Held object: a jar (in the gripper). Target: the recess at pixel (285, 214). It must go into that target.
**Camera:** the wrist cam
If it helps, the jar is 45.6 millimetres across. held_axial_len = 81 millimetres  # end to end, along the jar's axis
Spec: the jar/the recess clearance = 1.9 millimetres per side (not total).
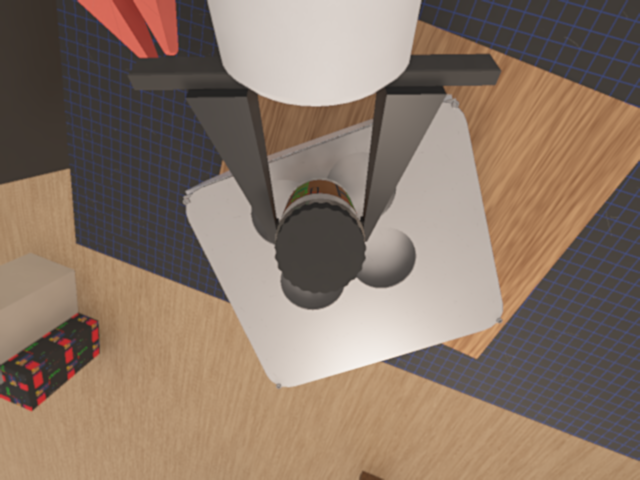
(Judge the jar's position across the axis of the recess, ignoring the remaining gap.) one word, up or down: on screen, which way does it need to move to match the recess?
down
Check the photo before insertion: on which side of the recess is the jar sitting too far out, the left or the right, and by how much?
The right, 24 mm
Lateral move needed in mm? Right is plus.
-24 mm
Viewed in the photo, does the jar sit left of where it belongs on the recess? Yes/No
No
